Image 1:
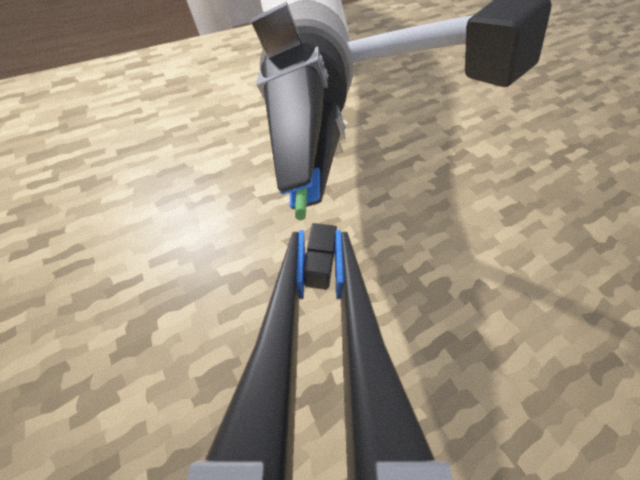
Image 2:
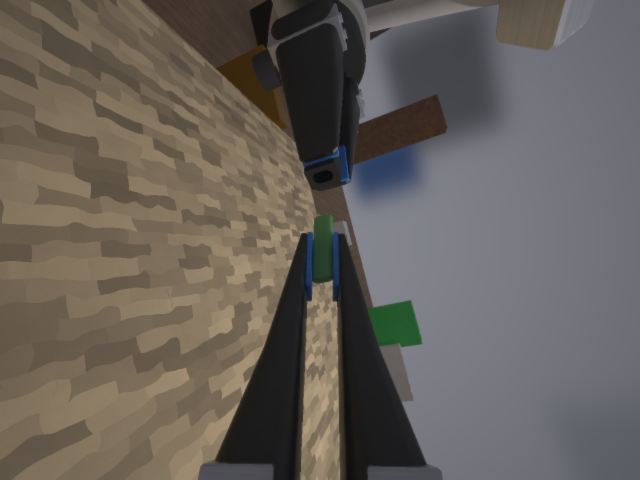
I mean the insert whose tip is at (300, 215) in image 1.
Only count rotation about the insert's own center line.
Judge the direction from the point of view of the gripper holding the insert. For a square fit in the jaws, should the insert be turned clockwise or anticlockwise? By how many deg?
27° clockwise

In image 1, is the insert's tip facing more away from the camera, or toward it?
toward

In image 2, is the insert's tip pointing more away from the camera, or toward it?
away
